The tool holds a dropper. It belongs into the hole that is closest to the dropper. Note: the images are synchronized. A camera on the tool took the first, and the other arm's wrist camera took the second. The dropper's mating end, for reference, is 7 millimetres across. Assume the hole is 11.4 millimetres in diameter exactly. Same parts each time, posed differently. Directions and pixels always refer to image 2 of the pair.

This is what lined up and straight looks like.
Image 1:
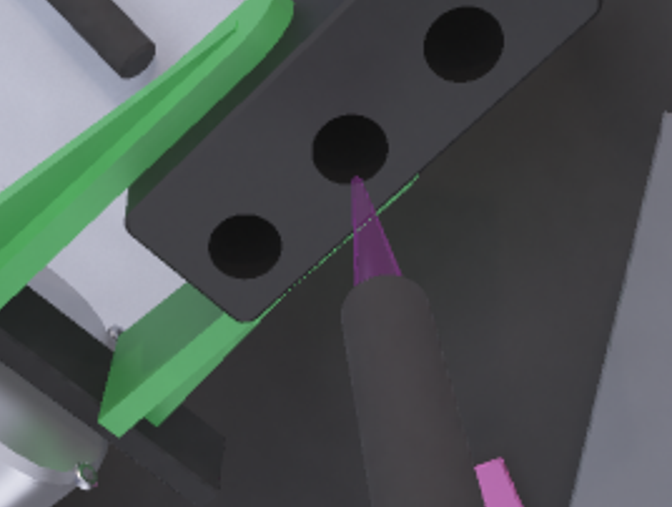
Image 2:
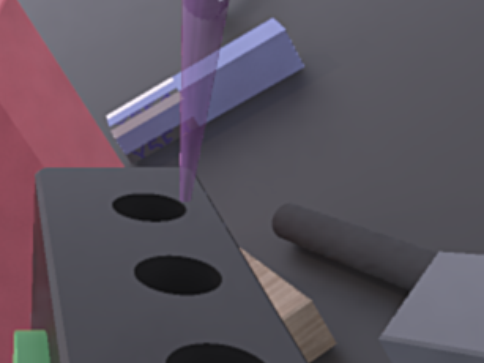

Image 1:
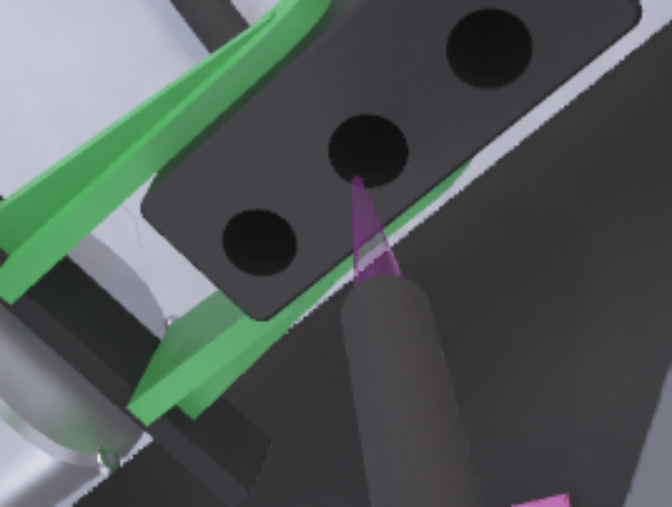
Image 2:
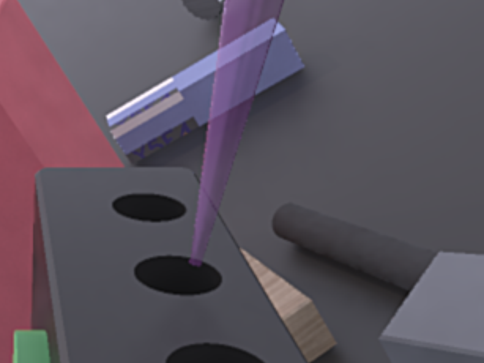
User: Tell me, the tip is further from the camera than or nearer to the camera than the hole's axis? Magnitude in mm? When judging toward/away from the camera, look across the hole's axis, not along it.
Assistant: Nearer, 3 mm
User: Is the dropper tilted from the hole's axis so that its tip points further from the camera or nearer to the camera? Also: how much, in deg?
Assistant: Nearer, 9 degrees
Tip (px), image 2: [195, 263]
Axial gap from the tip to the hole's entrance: 3 mm
